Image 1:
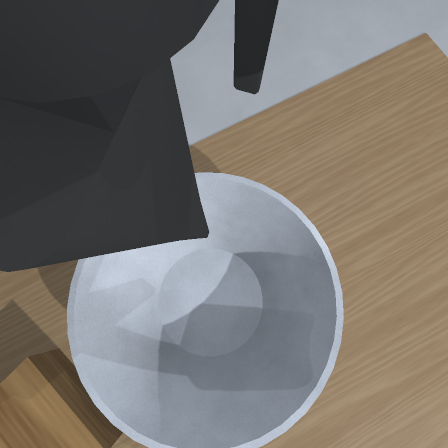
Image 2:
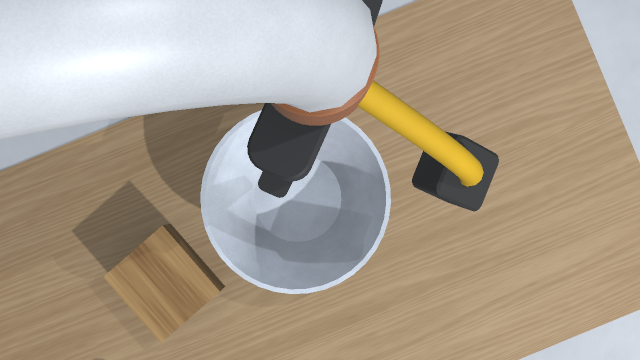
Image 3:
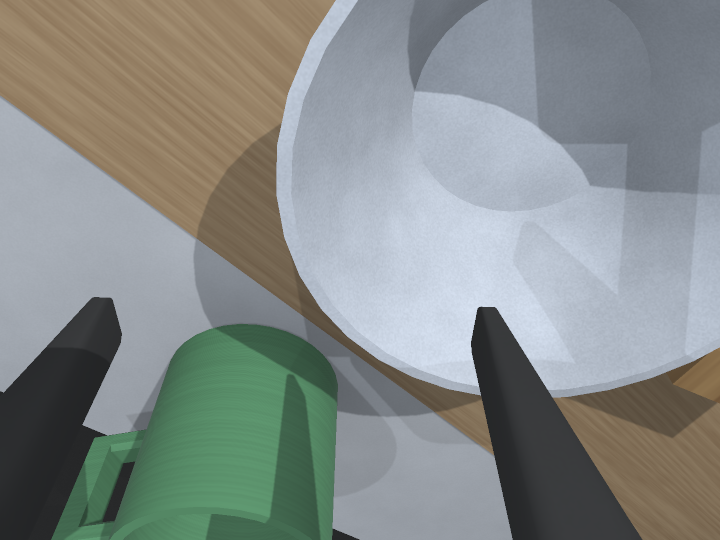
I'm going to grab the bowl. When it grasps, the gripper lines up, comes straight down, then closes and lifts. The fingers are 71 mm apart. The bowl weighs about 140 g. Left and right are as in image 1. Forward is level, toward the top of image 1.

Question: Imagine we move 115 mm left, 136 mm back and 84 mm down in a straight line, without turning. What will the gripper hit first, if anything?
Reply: The bowl
